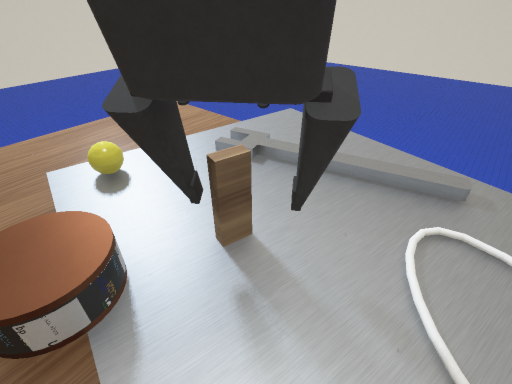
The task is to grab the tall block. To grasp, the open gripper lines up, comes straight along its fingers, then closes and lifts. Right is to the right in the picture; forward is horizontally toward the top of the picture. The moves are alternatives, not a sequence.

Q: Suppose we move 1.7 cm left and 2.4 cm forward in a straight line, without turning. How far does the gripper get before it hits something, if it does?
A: All the way

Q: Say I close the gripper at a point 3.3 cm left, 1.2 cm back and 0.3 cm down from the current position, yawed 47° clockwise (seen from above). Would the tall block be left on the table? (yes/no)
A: yes

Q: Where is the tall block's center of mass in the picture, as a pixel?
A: (231, 198)

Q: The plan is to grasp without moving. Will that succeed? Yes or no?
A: Yes

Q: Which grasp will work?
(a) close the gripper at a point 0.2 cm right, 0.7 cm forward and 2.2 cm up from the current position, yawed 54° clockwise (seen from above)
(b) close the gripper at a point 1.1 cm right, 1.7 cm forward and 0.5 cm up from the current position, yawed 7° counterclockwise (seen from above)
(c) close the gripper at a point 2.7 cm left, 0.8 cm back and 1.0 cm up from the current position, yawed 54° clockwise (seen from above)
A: (a)

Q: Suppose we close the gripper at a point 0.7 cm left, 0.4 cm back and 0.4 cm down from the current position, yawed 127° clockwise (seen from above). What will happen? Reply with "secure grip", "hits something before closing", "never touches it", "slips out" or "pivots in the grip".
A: secure grip
